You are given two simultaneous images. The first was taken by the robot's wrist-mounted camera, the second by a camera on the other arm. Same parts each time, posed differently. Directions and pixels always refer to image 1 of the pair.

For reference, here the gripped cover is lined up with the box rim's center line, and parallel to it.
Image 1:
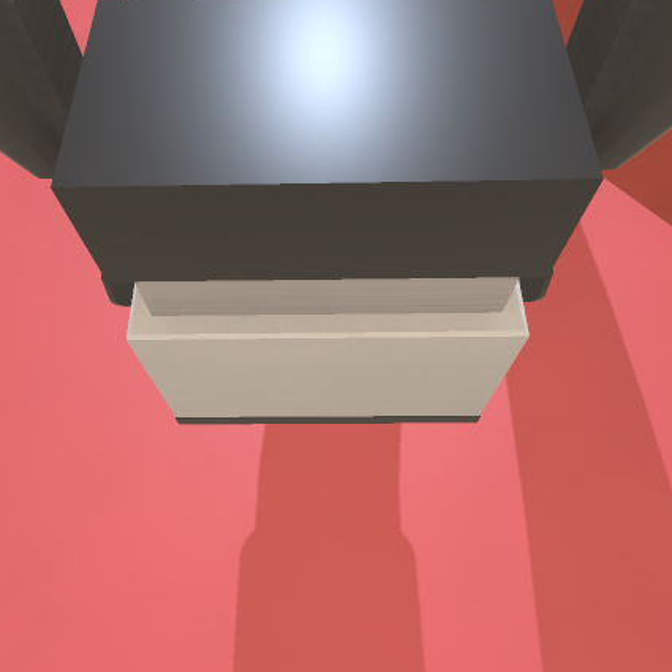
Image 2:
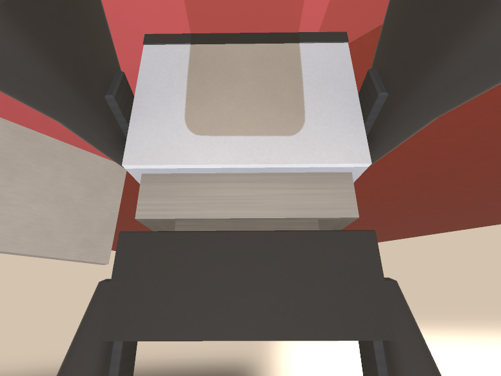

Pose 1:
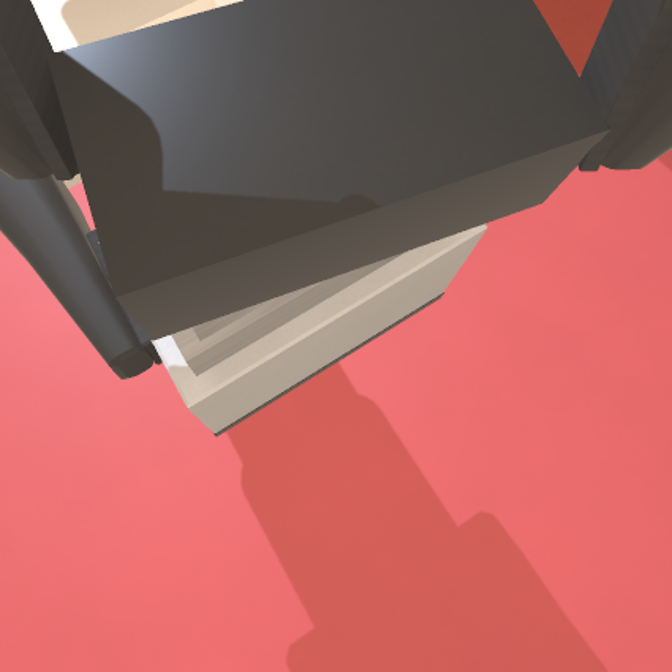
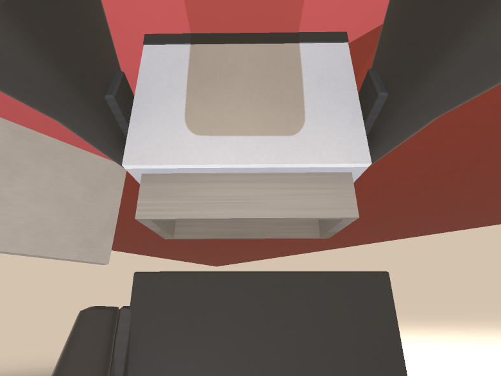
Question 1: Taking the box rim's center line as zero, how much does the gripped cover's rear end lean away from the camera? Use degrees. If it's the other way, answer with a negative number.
-1
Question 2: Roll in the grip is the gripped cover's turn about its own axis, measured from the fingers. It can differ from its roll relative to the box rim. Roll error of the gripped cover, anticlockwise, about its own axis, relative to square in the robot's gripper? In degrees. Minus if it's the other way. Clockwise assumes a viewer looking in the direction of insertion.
20
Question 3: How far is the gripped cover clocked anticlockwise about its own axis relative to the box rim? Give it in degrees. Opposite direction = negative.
-11
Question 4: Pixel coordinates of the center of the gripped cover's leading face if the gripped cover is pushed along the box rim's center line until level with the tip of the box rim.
(314, 207)

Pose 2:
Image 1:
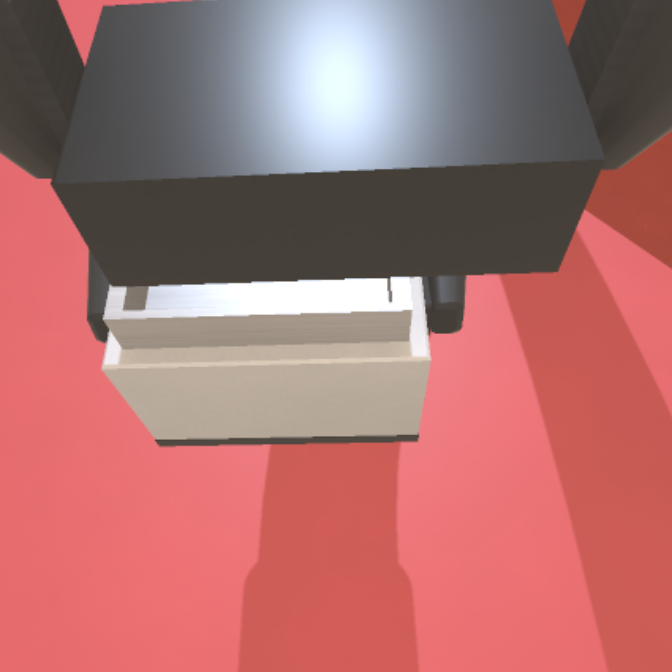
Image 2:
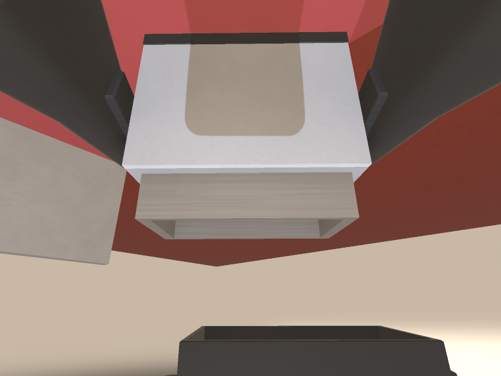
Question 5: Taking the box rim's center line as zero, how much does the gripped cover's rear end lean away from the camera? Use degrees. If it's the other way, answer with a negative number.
0
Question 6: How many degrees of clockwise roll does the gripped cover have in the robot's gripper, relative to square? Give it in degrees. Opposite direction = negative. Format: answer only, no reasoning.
0
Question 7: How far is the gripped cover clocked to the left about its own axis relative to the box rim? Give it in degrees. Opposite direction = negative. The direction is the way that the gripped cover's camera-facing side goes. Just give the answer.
0
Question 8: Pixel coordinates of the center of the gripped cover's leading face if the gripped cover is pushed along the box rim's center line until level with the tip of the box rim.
(335, 283)

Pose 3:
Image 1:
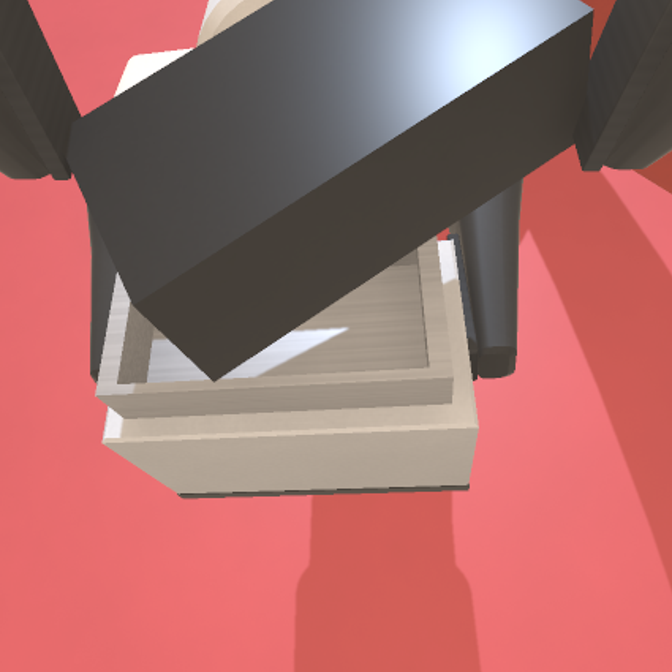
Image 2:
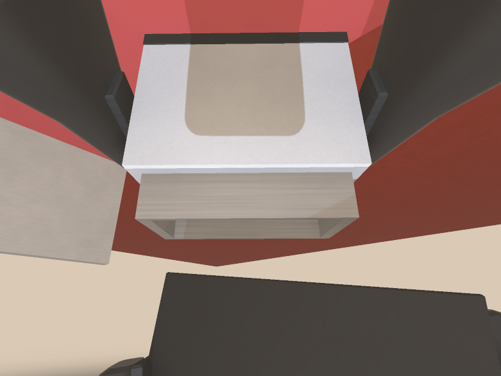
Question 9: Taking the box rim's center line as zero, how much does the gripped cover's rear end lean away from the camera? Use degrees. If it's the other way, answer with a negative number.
3
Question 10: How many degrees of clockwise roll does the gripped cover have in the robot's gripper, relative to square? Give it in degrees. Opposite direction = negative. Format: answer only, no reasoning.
-30
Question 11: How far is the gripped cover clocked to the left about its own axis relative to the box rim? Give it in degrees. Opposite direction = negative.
-30
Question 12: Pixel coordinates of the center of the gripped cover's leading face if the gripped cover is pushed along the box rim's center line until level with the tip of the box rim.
(354, 241)

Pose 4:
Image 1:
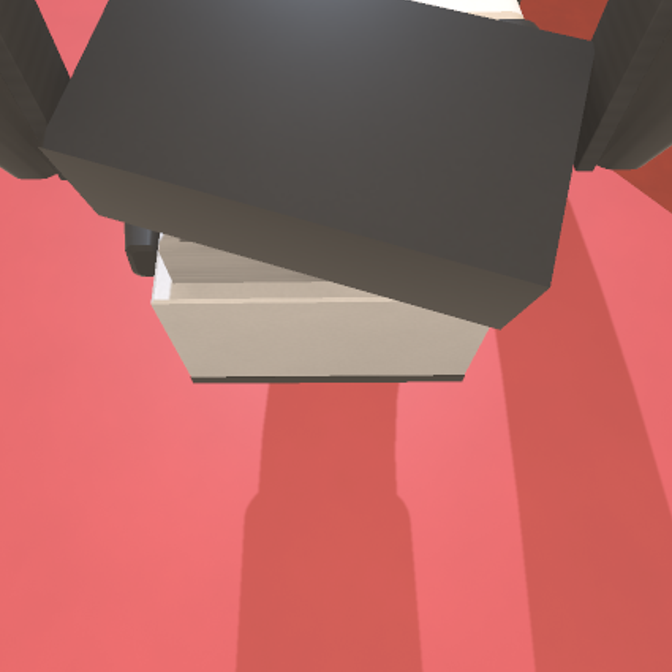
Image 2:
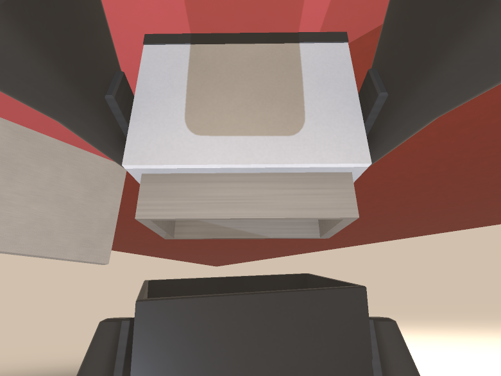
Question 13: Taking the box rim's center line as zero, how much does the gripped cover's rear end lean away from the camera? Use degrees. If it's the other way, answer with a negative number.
-10
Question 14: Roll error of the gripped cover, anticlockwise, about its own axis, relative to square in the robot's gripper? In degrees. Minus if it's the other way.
-17
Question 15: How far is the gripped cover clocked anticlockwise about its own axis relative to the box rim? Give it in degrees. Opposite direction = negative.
-17
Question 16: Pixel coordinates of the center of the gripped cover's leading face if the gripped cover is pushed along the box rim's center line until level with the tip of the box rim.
(323, 221)
